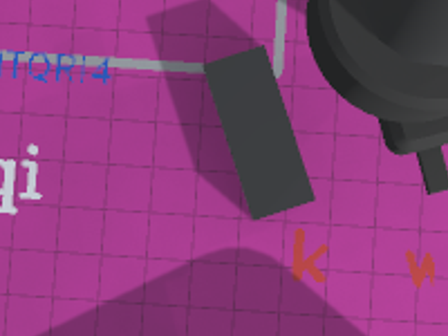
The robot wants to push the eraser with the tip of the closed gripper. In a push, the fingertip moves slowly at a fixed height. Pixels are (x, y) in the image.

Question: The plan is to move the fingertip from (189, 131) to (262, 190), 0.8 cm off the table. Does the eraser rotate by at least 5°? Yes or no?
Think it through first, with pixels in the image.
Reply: In the image, it goes mostly right.
The center of mass is at (258, 132).
The push's line passes below the center of mass.
Pushing right, below the center of mass, turns it counterclockwise.
Answer: Yes
